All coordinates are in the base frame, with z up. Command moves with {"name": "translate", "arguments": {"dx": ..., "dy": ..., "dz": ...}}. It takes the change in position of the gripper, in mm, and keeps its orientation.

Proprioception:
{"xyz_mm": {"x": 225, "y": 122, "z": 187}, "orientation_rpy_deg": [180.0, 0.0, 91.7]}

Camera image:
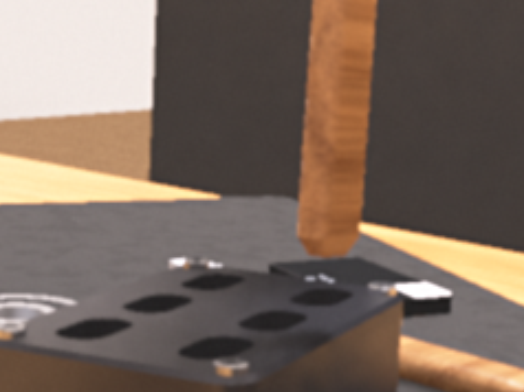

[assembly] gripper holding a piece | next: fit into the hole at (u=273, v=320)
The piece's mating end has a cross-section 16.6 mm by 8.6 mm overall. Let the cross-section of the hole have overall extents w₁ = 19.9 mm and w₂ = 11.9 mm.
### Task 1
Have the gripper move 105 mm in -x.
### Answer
{"name": "translate", "arguments": {"dx": -105, "dy": 0, "dz": 0}}
